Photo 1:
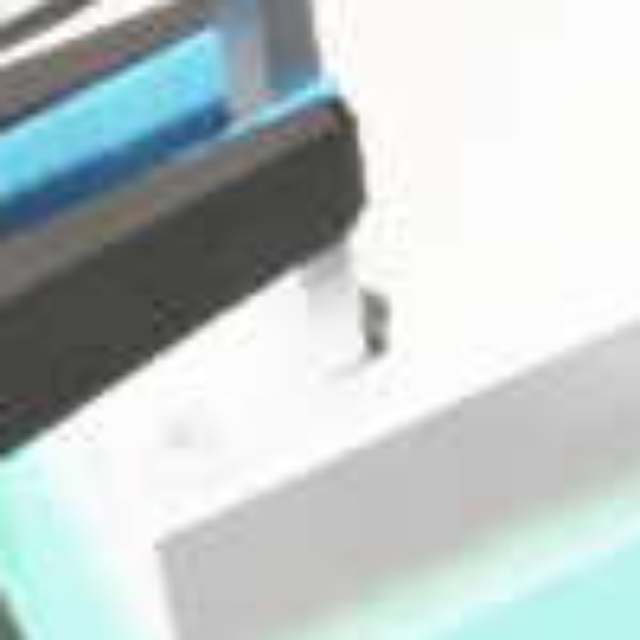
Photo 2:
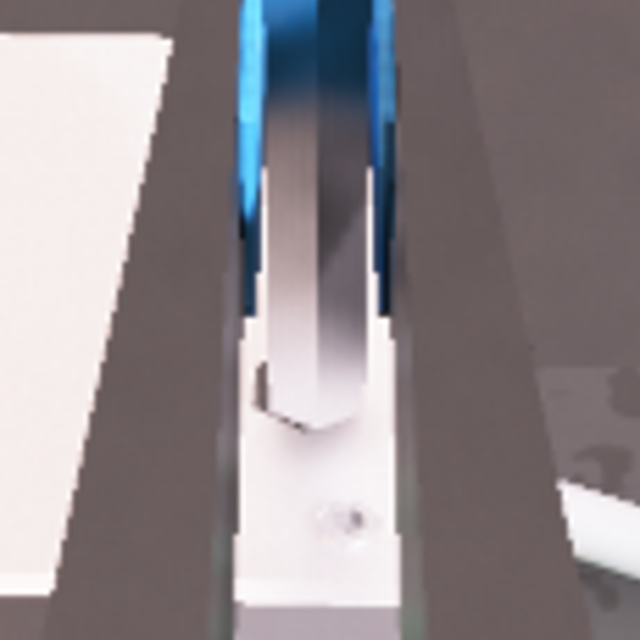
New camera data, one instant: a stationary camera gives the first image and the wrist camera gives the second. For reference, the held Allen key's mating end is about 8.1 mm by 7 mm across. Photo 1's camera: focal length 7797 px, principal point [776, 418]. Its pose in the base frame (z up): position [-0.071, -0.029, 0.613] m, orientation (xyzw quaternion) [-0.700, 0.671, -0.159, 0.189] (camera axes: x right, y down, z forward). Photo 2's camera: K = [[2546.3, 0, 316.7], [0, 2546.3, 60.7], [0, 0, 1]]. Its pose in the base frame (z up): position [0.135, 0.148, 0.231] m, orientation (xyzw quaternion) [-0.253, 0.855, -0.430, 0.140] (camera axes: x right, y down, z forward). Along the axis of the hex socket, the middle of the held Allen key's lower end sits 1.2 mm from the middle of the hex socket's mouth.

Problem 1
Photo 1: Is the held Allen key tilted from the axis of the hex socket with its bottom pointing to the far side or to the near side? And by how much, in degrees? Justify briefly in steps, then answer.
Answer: Bottom at [318, 338]
30 mm back along its center line: [287, 142]
If it were straight, that would be at [283, 135]
The difference has a component of 7.4 px to the near side
At about 11.93 px/mm, that's 7.4 / 11.93 = 0.6 mm
Its top leans asin(0.6 / 30) = 1° that way, so its bottom points to the far side
=> Far side, 1 deg
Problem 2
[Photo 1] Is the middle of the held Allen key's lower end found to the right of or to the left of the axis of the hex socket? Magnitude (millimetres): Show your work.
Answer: Bottom at [318, 338], hex socket at [338, 325]
Gap along the axis ≈ 1.2 mm
Pushed straight in, it lands at [319, 345]
Its miss has a component of 22.6 px left
Scale that way ≈ 13.27 px/mm
Offset = 22.6 / 13.27 = 1.7 mm
=> Left, 1.7 mm
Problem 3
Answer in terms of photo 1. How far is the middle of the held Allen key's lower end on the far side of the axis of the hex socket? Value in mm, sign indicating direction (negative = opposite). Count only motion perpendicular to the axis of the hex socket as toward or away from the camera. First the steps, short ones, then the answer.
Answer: Photo 1: bottom at [318, 338], hex socket at [338, 325]
Photo 2: bottom at [317, 395], hex socket at [307, 387]
Let g be the gap along the axis, d the offset away from photo 1's camera, and s the offset to the right in photo 1
s ≈ -1.7 mm
In photo 1 it looks -0.7 mm out along the axis: 0.49 g + 0.87 d = -0.7
In photo 2 it looks -0.6 mm out along the axis: 0.72 g + 0.26 d + 0.64 s = -0.6
Solving: g = 1.2 mm, d = -1.5 mm
=> -1.5
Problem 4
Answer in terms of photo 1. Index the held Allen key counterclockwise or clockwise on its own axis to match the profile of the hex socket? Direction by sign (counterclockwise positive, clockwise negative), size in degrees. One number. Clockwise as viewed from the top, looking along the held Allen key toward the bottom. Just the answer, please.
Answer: -4
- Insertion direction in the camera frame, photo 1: [0.03, 0.48, 0.88]
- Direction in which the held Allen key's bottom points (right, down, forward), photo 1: [0.02, 0.46, 0.89]
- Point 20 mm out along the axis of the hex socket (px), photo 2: [300, 177]
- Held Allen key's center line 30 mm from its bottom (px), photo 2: [317, 65]
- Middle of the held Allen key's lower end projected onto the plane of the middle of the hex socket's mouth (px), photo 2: [317, 407]
